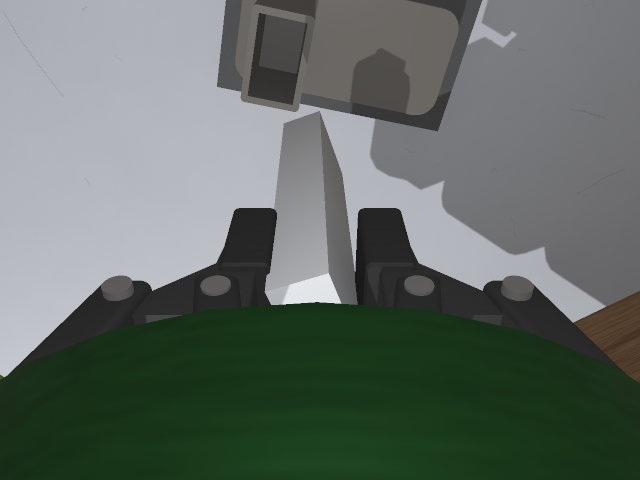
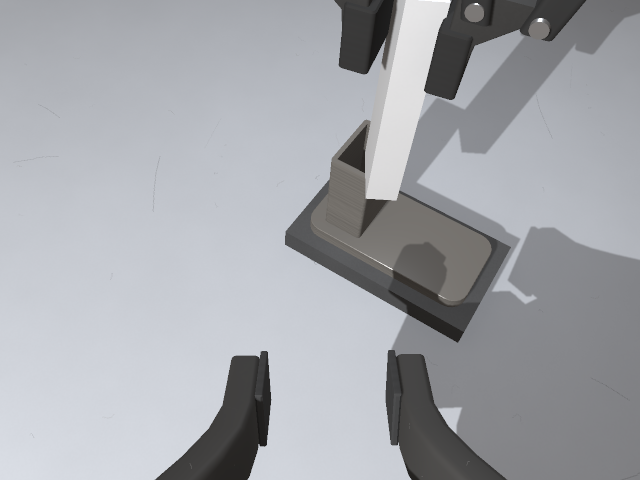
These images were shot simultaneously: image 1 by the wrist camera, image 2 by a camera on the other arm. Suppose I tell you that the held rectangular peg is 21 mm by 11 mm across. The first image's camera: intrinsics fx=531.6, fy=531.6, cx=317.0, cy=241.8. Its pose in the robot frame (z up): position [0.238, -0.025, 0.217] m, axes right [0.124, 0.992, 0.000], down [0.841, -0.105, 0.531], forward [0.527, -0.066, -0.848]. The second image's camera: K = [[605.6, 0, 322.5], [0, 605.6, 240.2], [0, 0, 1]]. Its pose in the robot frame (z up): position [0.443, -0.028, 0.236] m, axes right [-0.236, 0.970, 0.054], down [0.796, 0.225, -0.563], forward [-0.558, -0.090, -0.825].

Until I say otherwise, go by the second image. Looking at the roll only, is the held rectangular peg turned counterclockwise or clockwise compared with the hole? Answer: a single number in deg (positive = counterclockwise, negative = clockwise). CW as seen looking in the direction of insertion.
31

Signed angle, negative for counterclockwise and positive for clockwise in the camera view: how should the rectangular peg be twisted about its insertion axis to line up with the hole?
31°

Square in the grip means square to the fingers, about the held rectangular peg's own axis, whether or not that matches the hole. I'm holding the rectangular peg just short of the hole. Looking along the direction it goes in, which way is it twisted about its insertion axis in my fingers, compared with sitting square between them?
Counterclockwise

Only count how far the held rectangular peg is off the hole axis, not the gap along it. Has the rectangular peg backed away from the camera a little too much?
No

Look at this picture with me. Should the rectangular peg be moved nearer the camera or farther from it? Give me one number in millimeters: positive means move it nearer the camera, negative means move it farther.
-24.2 mm

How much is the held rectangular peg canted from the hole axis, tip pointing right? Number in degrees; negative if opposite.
-1

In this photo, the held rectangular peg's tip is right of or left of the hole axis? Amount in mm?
Right, 6.7 mm

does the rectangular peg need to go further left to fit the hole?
yes
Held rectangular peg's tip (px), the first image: (313, 149)
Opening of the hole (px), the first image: (276, 61)
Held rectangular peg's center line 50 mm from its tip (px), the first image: (315, 238)
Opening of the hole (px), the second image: (367, 148)
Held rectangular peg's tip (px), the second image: (380, 176)
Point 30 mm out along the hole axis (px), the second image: (377, 91)
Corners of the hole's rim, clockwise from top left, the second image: (367, 123), (396, 137), (367, 174), (337, 159)
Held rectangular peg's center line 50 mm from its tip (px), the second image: (404, 67)
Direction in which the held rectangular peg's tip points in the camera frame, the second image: [-0.07, 0.55, 0.83]
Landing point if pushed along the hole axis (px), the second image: (376, 197)
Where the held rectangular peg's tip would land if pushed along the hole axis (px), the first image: (314, 134)

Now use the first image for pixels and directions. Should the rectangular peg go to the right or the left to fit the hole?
It should go to the left.
